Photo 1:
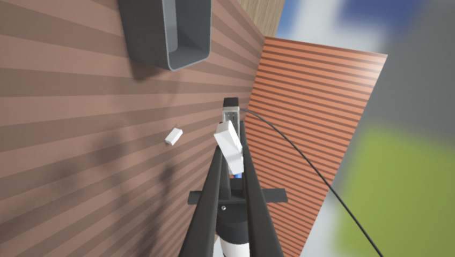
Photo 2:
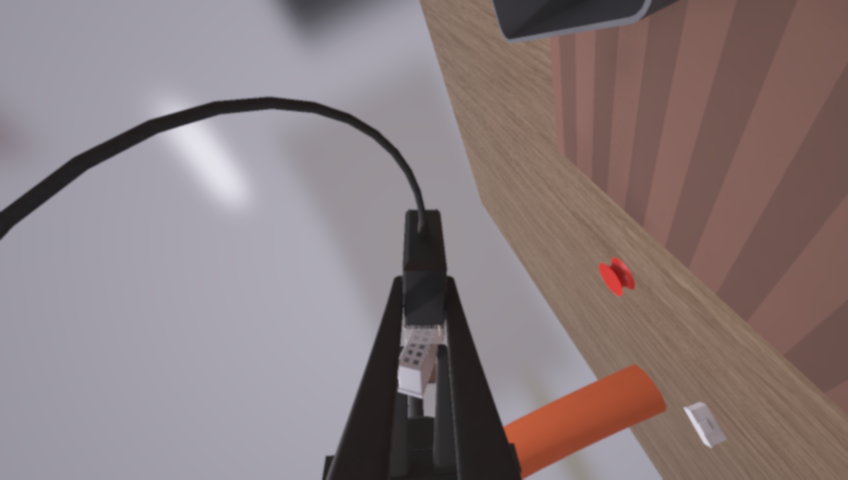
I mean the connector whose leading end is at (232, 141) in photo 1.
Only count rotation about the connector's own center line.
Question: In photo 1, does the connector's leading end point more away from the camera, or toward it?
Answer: Away
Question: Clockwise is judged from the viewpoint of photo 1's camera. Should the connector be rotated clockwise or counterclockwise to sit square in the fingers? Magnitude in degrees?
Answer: Clockwise, 22°
